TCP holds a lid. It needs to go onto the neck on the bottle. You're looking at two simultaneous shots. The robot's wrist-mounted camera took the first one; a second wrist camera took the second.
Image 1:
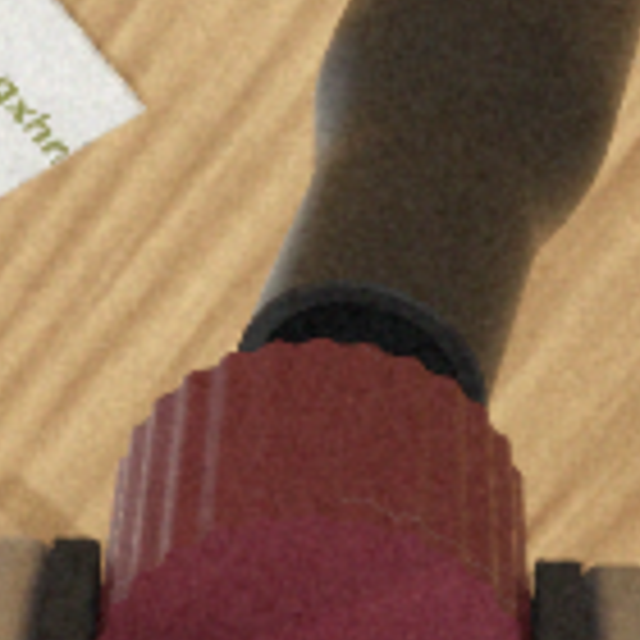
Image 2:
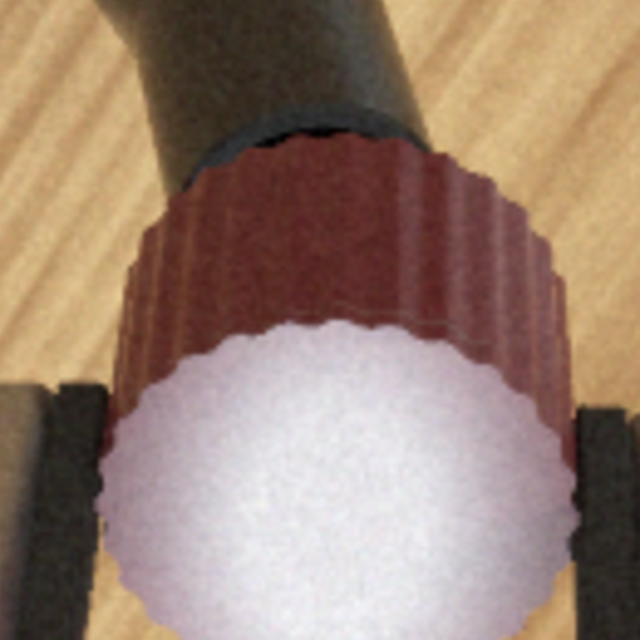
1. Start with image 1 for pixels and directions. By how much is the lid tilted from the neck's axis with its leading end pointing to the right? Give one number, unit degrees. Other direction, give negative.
-11
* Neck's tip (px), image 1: x=358, y=391
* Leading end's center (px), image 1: x=319, y=507
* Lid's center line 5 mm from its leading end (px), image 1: x=316, y=570
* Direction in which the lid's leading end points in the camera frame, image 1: [0.05, -0.52, 0.85]
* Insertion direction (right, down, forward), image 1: [0.24, -0.50, 0.83]
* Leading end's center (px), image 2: x=344, y=316
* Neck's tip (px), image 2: x=311, y=220
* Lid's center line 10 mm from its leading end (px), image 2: x=339, y=455
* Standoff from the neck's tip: 9.0 mm
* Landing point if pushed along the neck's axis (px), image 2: x=313, y=204
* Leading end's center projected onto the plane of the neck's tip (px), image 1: x=356, y=405
